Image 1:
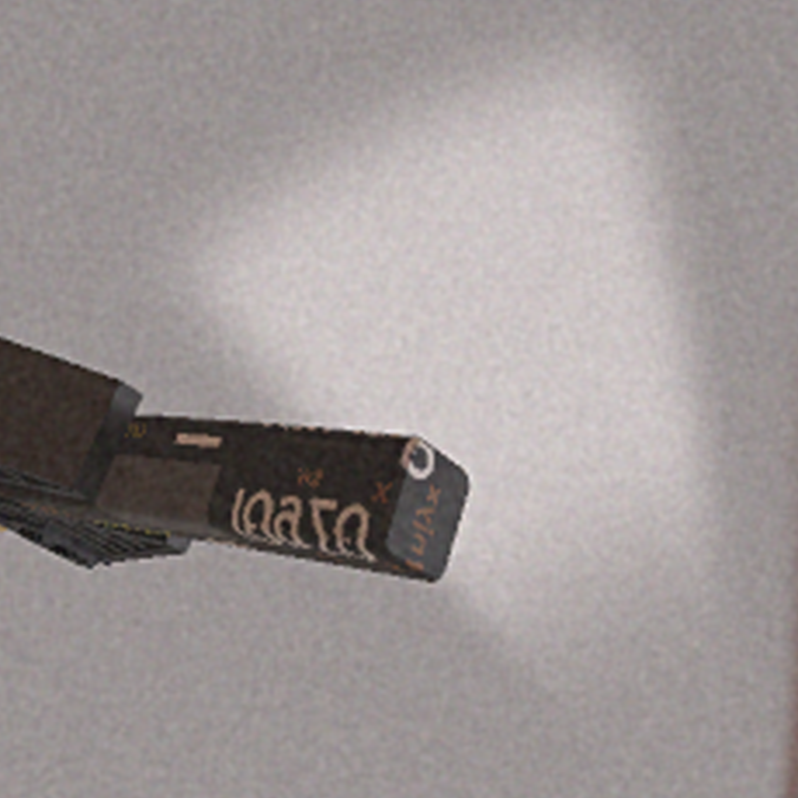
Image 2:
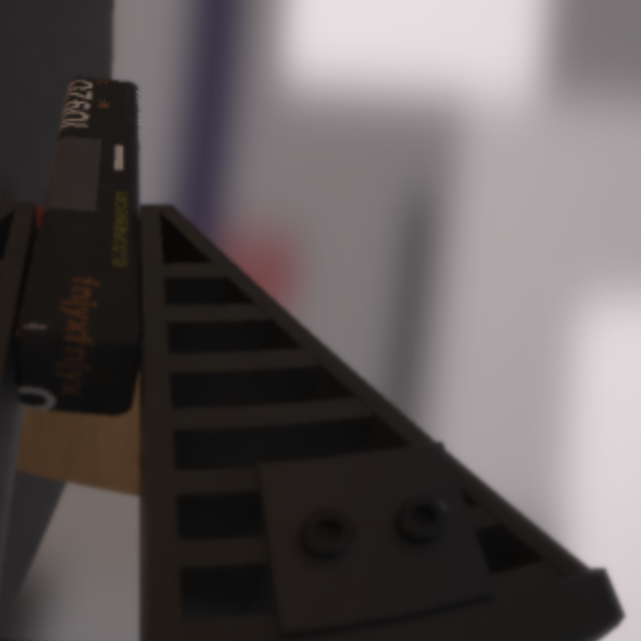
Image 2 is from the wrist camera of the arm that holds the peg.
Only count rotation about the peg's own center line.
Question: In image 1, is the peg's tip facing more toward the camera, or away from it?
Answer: Toward

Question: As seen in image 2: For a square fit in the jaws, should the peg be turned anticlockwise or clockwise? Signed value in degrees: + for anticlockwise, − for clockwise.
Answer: 5

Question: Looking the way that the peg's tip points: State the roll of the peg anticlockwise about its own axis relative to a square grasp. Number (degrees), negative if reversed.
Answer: -5
